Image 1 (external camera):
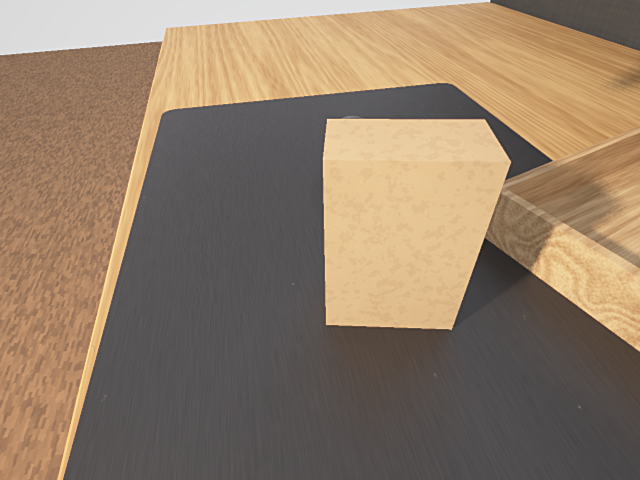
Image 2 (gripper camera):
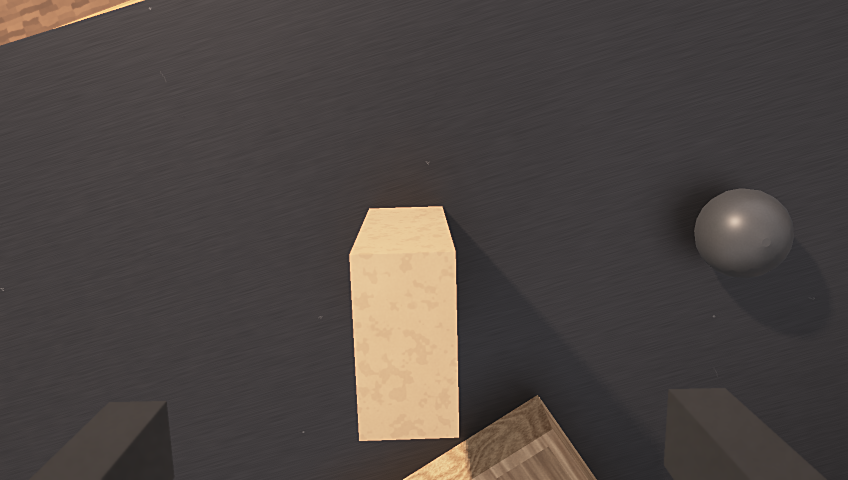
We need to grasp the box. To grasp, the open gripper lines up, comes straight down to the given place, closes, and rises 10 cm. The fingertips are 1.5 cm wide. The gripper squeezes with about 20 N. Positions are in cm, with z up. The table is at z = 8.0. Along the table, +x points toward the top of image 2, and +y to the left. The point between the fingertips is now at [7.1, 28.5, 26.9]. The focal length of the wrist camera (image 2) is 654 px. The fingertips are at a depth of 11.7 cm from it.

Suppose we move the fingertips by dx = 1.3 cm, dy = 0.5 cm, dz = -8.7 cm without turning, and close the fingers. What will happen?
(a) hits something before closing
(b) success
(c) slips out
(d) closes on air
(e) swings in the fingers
d

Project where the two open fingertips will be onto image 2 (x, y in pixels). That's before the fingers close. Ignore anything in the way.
[255, 256] and [543, 250]

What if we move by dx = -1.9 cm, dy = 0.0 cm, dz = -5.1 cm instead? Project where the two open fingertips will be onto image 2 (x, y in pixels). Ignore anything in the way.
[248, 406] and [585, 398]

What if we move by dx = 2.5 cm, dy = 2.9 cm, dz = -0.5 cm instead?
[4, 295] and [500, 284]
